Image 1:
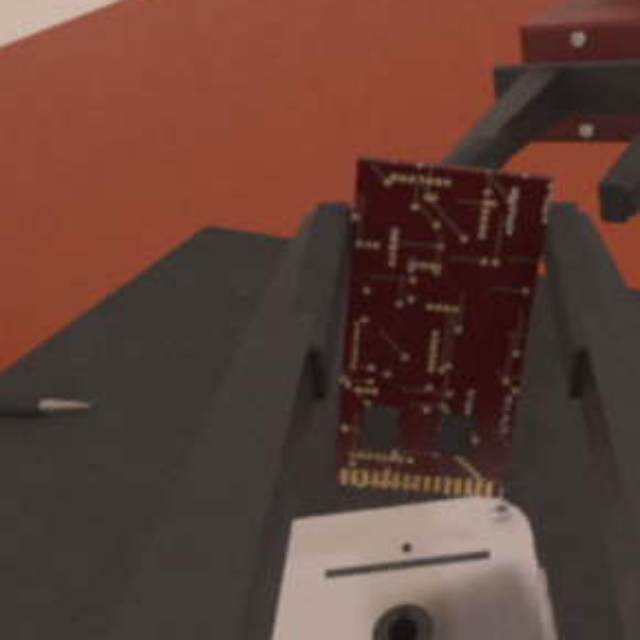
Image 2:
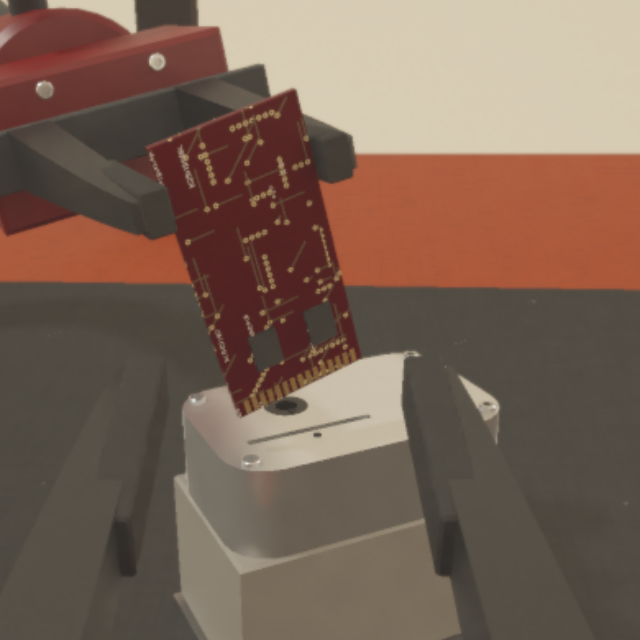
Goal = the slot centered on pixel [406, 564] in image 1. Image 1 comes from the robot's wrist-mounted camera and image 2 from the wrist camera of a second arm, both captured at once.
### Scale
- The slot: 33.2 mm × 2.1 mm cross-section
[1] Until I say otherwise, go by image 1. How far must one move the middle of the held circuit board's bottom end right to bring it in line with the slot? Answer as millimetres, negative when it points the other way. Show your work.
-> Leading end at (417, 489), slot at (406, 564)
Gap along the axis ≈ 14.3 mm
Pushed straight in, it lands at (431, 541)
Its miss has a component of 29.9 px right
Scale that way ≈ 5.08 px/mm
Offset = 29.9 / 5.08 = 5.9 mm
Final answer: -5.9
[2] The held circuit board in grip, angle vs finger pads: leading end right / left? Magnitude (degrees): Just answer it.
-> 6° left
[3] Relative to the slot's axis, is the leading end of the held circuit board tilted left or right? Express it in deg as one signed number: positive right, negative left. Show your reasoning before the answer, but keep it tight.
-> Leading end at (417, 489)
50 mm back along its center line: (444, 259)
If it were straight, that would be at (361, 273)
The difference has a component of 84.2 px right
At about 5.82 px/mm, that's 84.2 / 5.82 = 14.5 mm
Its top leans asin(14.5 / 50) = 17° that way, so its leading end points left
Final answer: -17
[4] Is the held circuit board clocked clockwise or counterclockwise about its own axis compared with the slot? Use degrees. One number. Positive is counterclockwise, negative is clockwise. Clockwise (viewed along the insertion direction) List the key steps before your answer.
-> Across its leading end, its midline runs from (333, 481) to (501, 496)
Matched to the slot, that would run from (333, 481) to (501, 496)
So it's rolled about 0°
Final answer: 0
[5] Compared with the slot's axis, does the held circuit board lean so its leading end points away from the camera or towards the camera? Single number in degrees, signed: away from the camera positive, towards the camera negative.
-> 0
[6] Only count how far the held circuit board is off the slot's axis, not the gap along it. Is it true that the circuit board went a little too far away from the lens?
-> Yes
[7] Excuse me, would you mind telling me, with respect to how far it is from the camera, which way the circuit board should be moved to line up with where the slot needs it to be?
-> Nearer the camera
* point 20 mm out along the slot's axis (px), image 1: (385, 489)
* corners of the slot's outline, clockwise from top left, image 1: (325, 570), (489, 550), (489, 558), (323, 578)
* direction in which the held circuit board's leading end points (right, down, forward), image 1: [-0.10, 0.93, 0.36]
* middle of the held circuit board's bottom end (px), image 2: (300, 387)
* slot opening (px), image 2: (310, 429)
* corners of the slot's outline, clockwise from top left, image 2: (246, 441), (367, 414), (371, 417), (249, 445)
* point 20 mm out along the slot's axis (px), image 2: (309, 353)
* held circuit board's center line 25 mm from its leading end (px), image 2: (274, 297)
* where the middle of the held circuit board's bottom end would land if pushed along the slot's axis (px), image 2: (301, 441)
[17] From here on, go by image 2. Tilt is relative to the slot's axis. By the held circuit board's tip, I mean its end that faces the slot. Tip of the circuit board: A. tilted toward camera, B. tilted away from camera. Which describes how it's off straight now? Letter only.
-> B
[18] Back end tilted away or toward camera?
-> toward
